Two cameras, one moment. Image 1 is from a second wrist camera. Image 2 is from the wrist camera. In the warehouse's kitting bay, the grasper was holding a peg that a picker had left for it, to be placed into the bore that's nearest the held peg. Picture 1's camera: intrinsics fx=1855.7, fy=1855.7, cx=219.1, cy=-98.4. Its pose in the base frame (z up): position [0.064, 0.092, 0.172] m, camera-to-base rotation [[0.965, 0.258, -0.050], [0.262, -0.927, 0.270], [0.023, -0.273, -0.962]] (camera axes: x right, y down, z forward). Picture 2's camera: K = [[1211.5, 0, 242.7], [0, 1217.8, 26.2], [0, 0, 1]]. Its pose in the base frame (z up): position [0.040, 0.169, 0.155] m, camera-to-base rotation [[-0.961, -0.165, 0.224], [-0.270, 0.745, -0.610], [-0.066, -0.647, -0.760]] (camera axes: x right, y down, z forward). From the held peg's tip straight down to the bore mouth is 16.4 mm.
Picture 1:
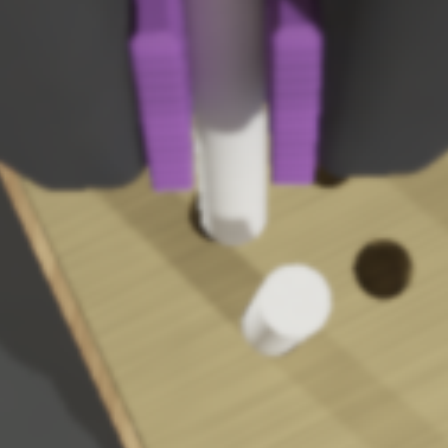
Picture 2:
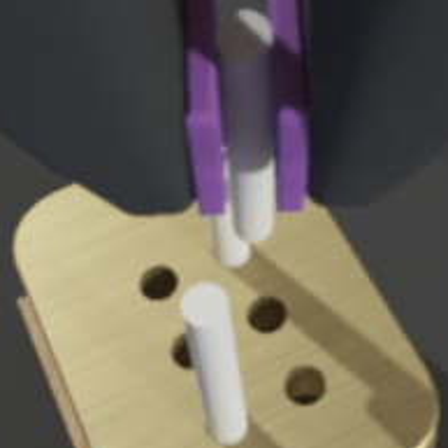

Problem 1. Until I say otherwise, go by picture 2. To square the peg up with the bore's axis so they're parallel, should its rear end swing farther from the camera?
Yes
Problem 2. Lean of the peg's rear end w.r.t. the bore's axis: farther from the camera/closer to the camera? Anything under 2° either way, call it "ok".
Closer
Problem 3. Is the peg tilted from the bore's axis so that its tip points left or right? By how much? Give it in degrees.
Left, 1°
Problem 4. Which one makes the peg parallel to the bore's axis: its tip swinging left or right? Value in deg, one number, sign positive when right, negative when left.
1
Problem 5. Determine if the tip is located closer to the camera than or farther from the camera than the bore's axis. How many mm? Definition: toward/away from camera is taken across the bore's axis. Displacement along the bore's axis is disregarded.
Farther, 2 mm
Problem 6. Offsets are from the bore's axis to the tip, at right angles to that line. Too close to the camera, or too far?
Too far.
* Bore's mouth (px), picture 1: (218, 211)
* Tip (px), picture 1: (233, 214)
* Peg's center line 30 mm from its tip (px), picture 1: (225, 34)
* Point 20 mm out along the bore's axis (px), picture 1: (225, 177)
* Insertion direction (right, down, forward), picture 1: [-0.02, 0.27, 0.96]
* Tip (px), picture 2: (252, 223)
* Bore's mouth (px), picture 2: (266, 314)
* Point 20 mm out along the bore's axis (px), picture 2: (256, 221)
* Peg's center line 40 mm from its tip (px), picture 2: (243, 47)
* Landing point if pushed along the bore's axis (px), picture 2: (260, 298)
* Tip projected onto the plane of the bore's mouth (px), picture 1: (227, 238)
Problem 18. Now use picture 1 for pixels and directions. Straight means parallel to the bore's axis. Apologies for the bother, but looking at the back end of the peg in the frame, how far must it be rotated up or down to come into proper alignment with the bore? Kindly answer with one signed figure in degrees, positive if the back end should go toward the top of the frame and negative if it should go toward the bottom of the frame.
-12°
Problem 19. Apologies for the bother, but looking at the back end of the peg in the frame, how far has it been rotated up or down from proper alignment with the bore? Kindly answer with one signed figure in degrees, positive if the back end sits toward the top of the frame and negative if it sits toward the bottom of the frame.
+12°
